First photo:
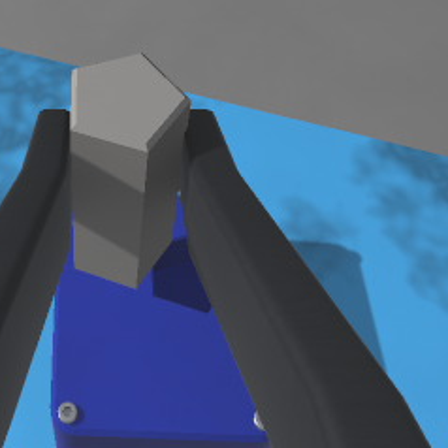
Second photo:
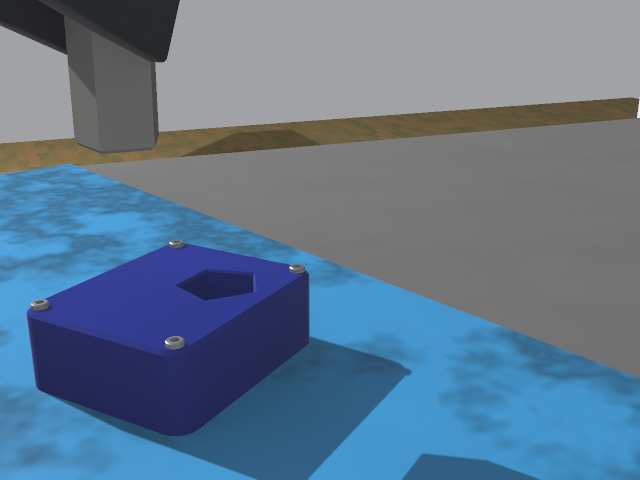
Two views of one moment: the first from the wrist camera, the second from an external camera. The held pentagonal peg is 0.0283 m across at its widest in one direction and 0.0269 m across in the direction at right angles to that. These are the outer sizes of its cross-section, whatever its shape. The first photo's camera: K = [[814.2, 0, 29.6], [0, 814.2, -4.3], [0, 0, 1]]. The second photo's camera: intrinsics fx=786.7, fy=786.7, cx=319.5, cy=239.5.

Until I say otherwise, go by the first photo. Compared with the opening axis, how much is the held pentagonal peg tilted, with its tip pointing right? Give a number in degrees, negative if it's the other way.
-1
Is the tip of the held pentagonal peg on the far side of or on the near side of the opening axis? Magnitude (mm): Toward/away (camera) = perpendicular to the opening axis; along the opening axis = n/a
Near side, 21.5 mm
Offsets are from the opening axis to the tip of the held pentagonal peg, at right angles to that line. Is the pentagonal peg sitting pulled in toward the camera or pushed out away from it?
Pulled in toward the camera, 21.5 mm.
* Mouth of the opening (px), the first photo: (190,270)
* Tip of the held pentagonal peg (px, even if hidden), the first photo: (117,242)
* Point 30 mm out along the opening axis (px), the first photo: (195,224)
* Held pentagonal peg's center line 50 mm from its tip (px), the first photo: (122,136)
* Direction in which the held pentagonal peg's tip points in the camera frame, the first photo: [0.05, 0.71, 0.70]
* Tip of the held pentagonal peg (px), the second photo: (120,144)
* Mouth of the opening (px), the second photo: (220,283)
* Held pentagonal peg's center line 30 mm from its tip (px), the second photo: (114,53)
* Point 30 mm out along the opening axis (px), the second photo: (216,203)
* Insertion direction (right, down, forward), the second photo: [0.00, 0.95, 0.32]
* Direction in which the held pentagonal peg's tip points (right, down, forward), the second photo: [-0.02, 0.94, 0.34]
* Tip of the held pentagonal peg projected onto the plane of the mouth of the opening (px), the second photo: (132,287)
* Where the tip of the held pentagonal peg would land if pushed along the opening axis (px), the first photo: (117,323)
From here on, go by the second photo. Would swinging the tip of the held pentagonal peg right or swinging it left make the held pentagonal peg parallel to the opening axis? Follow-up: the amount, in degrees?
Right, 1 degree
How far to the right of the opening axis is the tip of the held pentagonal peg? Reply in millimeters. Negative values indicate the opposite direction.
-31.0
